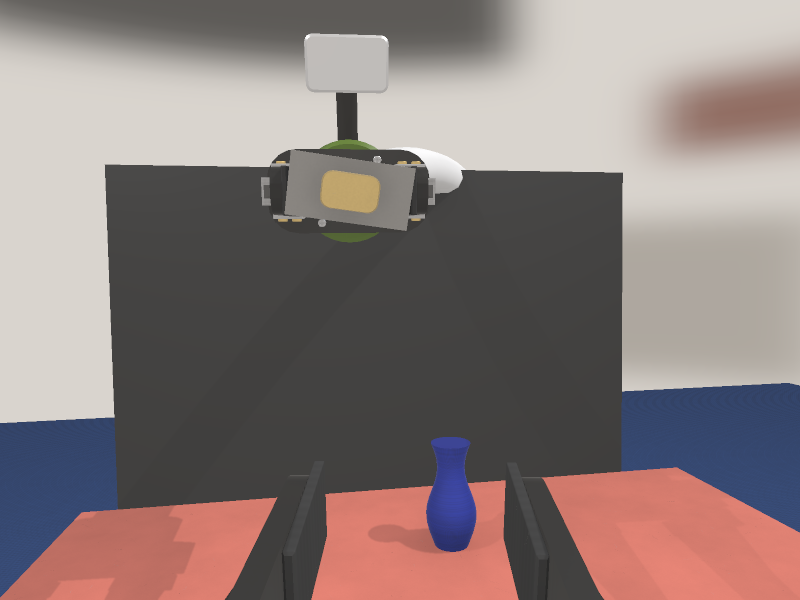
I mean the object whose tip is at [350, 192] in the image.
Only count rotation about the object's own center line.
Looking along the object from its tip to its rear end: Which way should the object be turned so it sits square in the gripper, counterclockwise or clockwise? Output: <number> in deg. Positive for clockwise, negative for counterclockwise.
-8
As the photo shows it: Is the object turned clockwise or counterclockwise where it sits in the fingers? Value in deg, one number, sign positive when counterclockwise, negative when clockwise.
-8
